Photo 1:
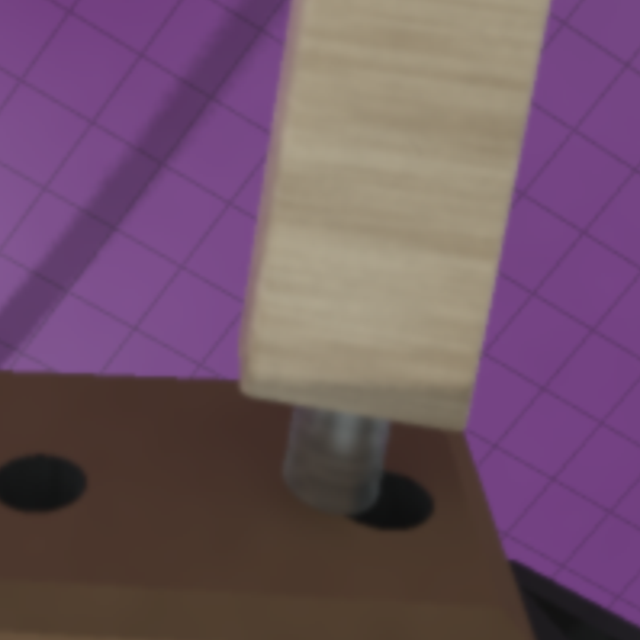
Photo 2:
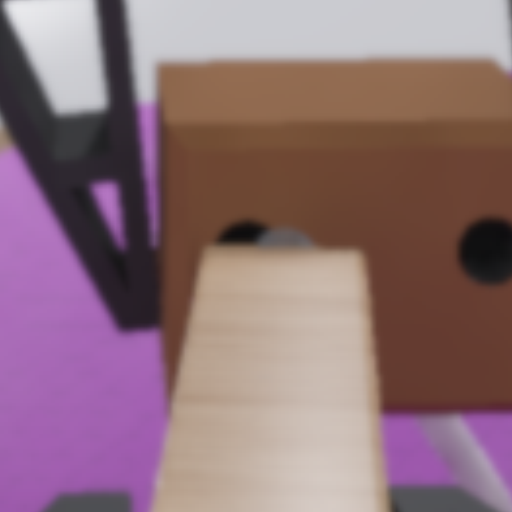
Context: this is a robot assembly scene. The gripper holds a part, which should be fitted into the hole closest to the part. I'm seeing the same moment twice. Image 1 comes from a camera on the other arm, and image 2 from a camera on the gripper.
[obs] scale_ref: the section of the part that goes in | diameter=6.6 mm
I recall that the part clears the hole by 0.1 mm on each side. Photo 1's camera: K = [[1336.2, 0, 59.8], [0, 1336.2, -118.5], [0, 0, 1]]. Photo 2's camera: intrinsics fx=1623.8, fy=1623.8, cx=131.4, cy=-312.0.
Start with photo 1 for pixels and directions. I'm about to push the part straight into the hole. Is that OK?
Not yet. Tilt the part's back end 8.0° left, pivoting on its tip. Shift the part 4 mm right. Then guide it straight in.
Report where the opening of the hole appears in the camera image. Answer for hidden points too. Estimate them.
(382, 499)
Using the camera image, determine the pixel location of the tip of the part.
(329, 485)
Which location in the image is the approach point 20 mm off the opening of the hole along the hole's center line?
(389, 230)
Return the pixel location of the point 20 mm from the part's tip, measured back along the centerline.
(375, 225)
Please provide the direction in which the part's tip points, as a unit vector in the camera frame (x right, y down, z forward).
[-0.12, 0.97, 0.20]
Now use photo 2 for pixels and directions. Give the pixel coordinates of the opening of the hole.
(247, 255)
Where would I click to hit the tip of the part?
(285, 260)
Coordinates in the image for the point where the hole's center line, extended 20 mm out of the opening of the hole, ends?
(270, 336)
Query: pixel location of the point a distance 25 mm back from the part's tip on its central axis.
(280, 360)
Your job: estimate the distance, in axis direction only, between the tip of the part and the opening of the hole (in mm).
1 mm
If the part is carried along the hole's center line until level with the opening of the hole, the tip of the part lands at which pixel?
(284, 258)
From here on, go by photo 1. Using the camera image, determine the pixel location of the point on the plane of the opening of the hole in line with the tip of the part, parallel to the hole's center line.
(329, 492)
